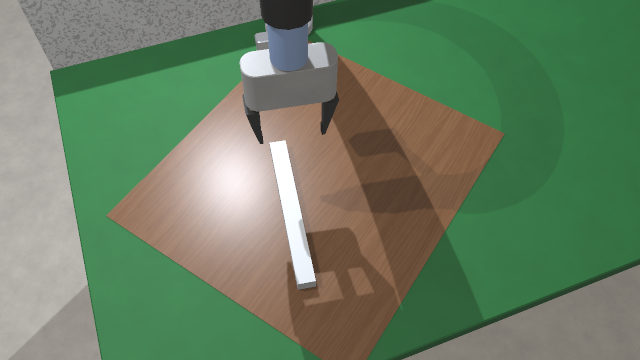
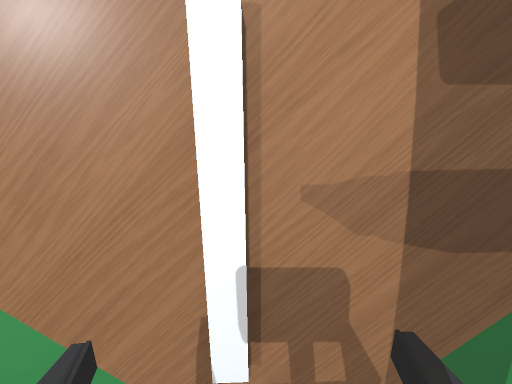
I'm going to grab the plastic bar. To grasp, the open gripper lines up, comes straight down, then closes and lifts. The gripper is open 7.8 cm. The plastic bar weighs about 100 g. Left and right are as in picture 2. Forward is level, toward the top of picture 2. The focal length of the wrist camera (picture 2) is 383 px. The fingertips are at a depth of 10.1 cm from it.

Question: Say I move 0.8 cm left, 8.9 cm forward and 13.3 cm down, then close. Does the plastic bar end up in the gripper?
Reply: Yes.

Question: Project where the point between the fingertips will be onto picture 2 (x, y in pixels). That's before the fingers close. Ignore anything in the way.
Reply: (223, 1)

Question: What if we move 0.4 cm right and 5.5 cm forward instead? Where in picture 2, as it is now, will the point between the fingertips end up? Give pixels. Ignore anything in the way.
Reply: (263, 145)

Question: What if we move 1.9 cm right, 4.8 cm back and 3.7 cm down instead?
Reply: (292, 365)
